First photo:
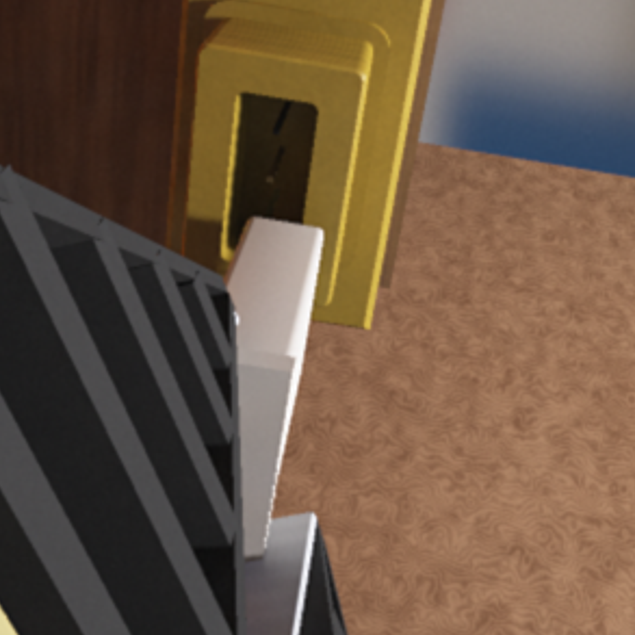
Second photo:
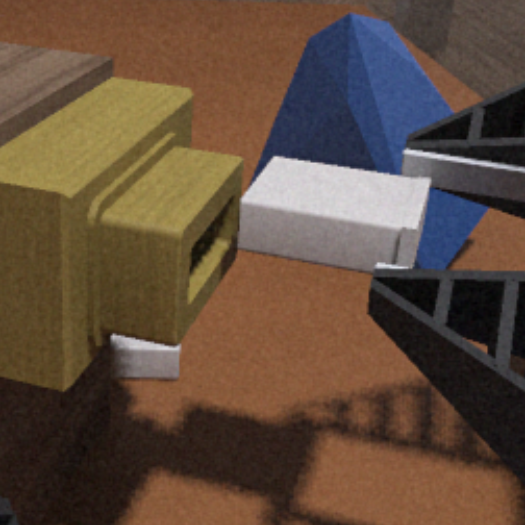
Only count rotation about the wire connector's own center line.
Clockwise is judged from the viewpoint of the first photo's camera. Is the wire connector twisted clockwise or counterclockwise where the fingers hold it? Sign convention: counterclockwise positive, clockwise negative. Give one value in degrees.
-24.4
